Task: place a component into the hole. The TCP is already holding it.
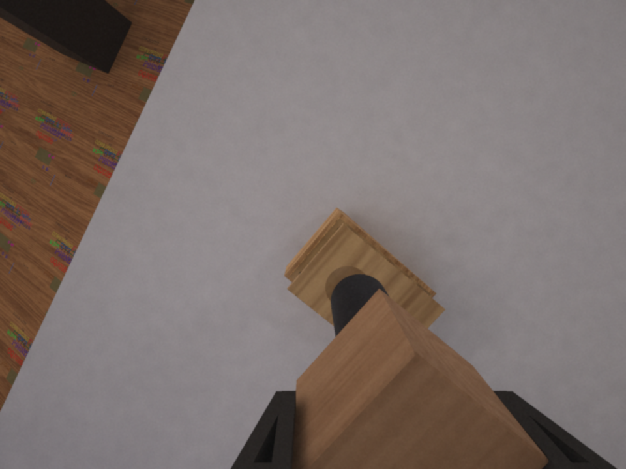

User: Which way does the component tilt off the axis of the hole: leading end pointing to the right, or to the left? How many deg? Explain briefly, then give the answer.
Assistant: Leading end at (358, 300)
50 mm back along its center line: (381, 365)
If it were straight, that would be at (381, 365)
The difference has a component of 0.5 px to the right
At about 3.84 px/mm, that's 0.5 / 3.84 = 0.1 mm
Its back end leans asin(0.1 / 50) = 0° that way
Final answer: 0 degrees
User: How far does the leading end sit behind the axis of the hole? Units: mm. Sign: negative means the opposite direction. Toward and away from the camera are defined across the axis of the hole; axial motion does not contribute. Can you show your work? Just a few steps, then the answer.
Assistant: Leading end at (358, 300), hole at (347, 287)
Gap along the axis ≈ 49.3 mm
Pushed straight in, it lands at (347, 267)
Its miss has a component of 19.5 px toward the viewer
Scale that way ≈ 1.87 px/mm
Offset = 19.5 / 1.87 = 10.4 mm
Final answer: -10.4
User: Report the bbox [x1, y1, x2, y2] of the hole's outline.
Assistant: [325, 266, 369, 309]
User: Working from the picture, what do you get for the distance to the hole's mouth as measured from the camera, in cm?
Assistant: 20.4 cm
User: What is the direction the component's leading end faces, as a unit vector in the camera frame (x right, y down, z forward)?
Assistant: [0.00, -0.17, 0.99]
